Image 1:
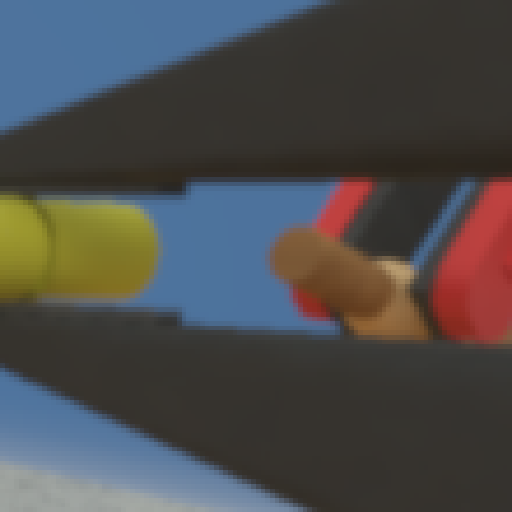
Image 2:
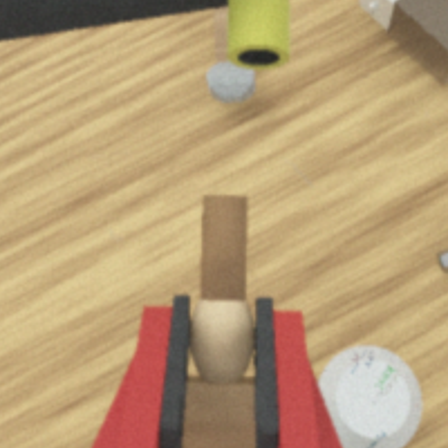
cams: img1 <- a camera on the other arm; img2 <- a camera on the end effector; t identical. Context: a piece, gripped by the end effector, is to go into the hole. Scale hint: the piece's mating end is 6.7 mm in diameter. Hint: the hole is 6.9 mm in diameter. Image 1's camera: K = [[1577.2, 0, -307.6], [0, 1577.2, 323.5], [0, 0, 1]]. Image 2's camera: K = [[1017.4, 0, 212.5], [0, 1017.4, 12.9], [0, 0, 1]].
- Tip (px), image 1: (294, 253)
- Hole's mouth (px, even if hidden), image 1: (120, 252)
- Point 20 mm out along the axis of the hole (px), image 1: (240, 255)
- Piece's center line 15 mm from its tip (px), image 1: (367, 291)
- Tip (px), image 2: (225, 195)
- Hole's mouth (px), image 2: (258, 57)
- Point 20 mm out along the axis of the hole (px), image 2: (258, 179)
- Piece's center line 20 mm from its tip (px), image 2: (222, 335)
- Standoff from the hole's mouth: 22.7 mm
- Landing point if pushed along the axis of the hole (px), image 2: (227, 55)
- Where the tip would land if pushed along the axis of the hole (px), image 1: (159, 249)
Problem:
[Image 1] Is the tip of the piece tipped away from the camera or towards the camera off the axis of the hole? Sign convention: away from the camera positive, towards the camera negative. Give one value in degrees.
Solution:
-1
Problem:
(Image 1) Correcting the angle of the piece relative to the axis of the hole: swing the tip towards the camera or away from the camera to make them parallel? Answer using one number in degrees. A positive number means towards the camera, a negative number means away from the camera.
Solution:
-1
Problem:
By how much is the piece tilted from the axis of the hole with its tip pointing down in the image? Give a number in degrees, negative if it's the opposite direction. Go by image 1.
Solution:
-16
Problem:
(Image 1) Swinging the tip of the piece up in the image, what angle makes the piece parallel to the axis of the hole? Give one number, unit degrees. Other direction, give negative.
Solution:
-16
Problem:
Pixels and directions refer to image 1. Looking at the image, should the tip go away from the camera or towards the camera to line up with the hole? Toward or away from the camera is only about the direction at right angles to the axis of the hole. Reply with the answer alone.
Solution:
Away
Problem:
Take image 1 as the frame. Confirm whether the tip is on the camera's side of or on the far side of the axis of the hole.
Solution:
Camera's side
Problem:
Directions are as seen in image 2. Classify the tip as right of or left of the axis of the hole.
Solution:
Left
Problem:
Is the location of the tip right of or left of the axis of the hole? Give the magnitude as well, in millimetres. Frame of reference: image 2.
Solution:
4.9 mm left
